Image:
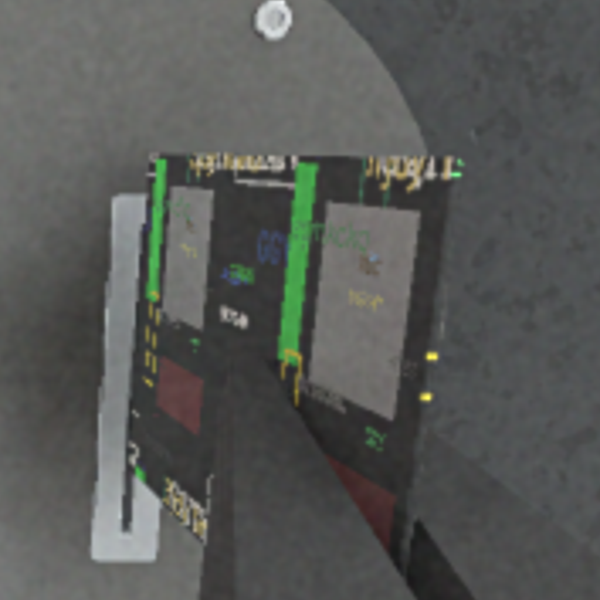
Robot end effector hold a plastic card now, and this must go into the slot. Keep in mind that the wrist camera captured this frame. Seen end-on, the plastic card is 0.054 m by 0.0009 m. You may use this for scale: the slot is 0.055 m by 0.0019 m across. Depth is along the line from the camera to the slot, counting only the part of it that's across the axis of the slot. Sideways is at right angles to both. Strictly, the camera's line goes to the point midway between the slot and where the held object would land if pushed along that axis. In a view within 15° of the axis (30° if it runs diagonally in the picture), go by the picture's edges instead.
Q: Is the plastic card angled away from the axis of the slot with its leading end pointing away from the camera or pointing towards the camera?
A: Towards
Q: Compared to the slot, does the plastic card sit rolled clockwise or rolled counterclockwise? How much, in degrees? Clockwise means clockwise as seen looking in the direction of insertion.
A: Counterclockwise, 1°
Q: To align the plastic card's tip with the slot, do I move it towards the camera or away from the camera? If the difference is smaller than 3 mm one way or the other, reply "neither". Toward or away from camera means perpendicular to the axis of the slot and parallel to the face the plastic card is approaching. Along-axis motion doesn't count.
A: Away
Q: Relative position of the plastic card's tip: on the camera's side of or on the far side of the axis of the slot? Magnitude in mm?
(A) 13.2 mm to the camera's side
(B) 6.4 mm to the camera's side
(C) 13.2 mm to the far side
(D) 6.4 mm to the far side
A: B
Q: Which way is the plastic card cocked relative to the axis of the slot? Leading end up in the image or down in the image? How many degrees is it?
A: 0°
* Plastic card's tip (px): (141, 316)
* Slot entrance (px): (136, 385)
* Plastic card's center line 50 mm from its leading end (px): (259, 378)
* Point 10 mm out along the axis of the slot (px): (152, 396)
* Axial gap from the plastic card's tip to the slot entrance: 0.8 mm
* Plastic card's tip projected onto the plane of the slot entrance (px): (139, 316)
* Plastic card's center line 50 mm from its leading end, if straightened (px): (247, 369)
